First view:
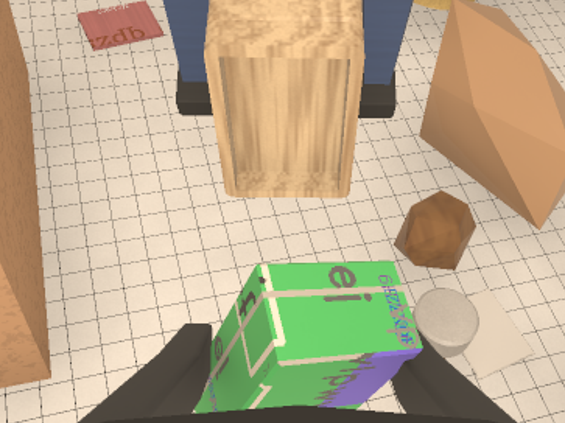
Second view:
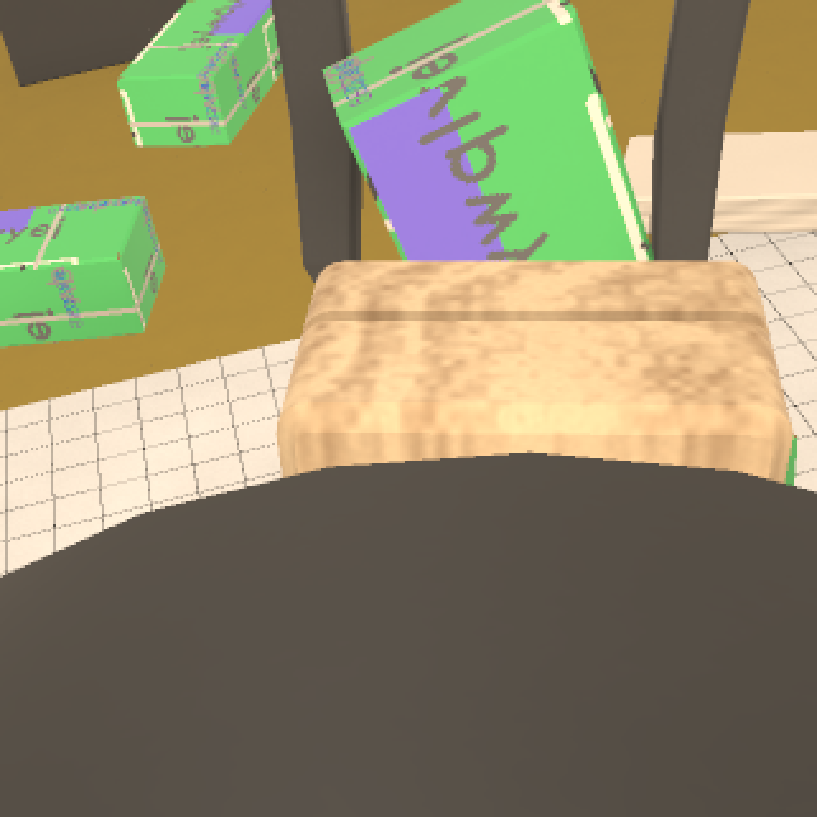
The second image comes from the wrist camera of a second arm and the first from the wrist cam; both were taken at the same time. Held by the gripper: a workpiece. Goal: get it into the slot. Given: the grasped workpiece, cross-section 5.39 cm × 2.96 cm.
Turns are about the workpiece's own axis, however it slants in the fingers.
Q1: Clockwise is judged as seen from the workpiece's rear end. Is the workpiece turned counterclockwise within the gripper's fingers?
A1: no
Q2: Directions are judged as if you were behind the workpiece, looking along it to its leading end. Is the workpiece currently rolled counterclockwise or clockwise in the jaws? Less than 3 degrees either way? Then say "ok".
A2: clockwise
